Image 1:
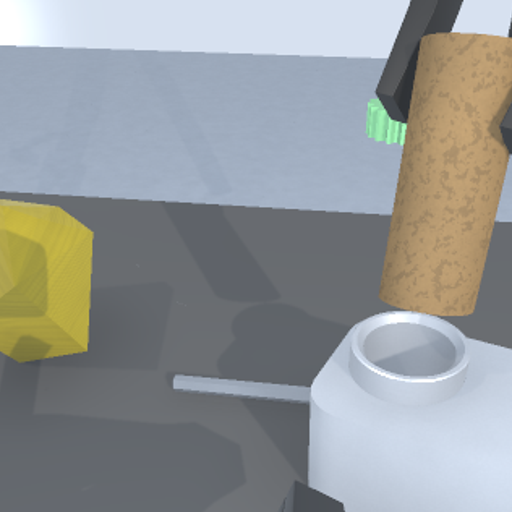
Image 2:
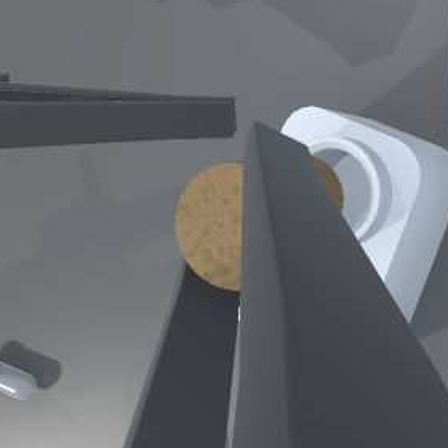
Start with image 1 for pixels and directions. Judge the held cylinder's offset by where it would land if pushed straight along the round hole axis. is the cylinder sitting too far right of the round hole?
yes
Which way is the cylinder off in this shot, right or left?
It's off to the right.
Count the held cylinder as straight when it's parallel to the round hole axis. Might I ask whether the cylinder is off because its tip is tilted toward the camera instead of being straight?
Yes
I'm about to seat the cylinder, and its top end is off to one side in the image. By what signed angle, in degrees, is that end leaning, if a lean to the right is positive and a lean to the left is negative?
2°
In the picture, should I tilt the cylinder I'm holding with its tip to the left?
No
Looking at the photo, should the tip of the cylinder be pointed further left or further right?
It should be pointed further right.
